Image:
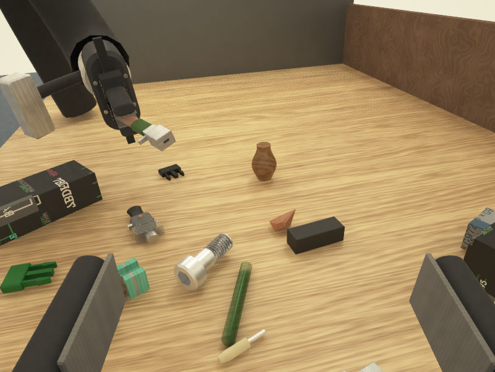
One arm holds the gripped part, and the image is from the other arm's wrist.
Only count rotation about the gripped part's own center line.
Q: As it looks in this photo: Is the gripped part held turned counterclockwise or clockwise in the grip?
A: Counterclockwise
